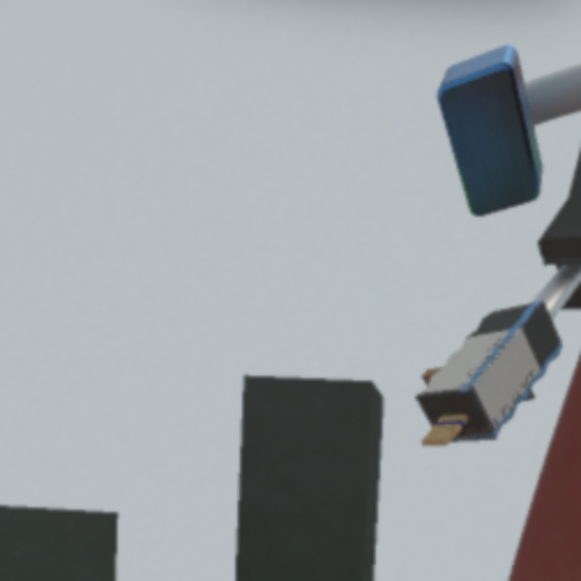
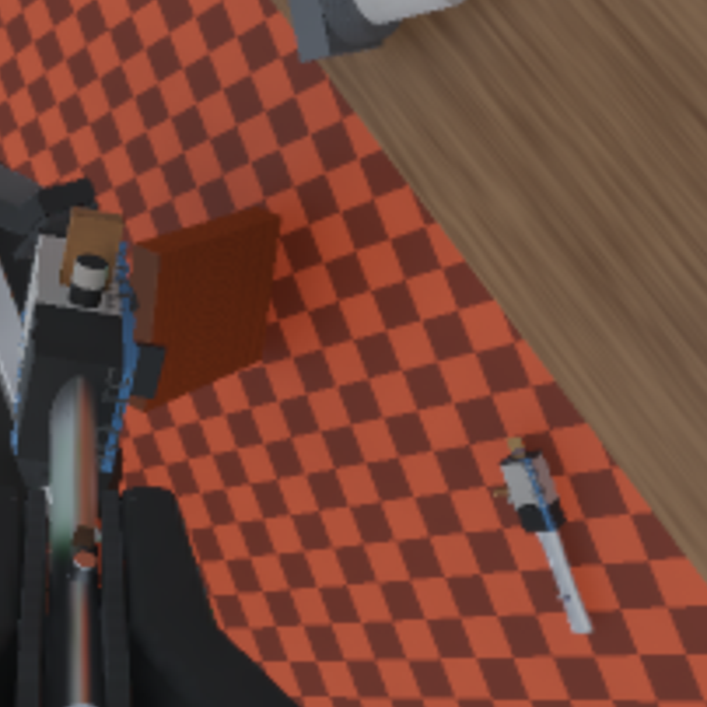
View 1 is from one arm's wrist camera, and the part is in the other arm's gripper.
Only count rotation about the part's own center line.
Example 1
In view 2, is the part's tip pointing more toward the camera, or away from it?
away
